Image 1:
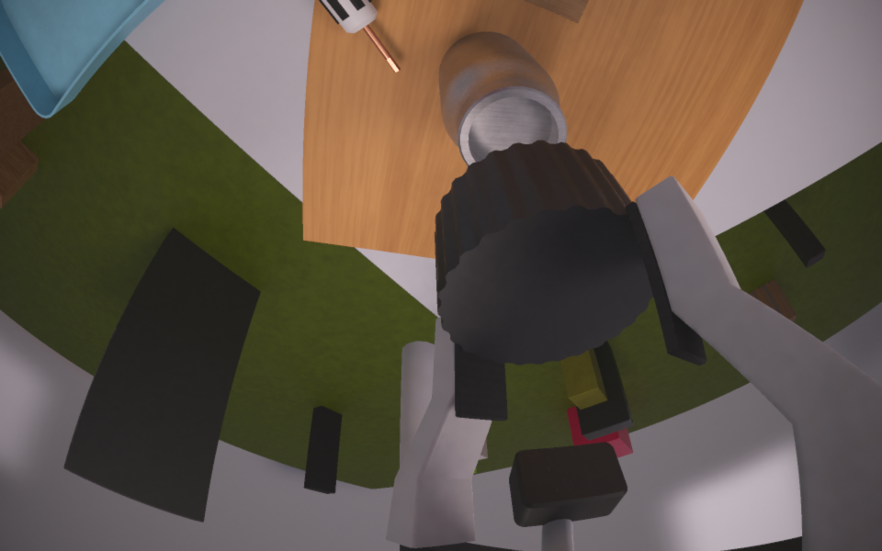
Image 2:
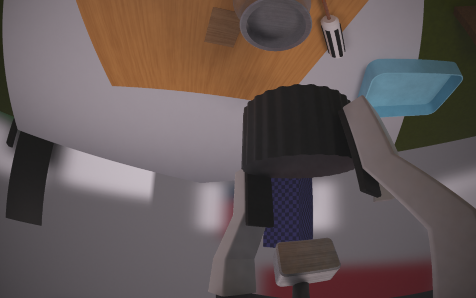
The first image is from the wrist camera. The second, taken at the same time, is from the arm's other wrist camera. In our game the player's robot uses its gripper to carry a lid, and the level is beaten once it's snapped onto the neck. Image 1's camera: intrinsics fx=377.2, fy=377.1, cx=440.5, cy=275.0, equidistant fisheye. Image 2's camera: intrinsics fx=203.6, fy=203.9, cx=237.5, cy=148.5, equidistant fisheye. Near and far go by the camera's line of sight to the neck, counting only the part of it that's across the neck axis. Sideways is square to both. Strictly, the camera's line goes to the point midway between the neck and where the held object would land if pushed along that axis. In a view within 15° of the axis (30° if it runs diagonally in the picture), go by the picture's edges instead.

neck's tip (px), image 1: (514, 139)
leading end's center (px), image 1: (531, 228)
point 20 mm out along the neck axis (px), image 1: (523, 162)
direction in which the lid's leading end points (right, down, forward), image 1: [-0.04, -0.71, 0.70]
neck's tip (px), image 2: (276, 27)
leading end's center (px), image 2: (298, 115)
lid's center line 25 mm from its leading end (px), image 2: (300, 163)
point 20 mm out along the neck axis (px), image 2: (279, 47)
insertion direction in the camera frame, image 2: [0.03, -0.95, 0.31]
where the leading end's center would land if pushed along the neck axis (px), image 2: (285, 32)
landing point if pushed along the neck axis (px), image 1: (498, 130)

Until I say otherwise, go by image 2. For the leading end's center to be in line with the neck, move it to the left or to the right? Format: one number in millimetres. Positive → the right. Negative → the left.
-6

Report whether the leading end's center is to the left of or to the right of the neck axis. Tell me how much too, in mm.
right, 6 mm

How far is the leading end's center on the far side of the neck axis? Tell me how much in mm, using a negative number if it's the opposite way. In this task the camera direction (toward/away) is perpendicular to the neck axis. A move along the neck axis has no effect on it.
6

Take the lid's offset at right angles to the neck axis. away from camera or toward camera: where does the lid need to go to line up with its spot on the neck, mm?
toward camera, 6 mm

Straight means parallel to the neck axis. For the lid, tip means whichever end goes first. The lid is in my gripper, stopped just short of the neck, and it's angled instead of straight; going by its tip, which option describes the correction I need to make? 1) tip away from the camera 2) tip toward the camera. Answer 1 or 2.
1

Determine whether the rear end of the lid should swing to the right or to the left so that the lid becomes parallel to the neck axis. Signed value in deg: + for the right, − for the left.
1

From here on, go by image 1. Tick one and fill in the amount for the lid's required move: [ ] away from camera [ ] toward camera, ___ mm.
Away from camera, 7 mm
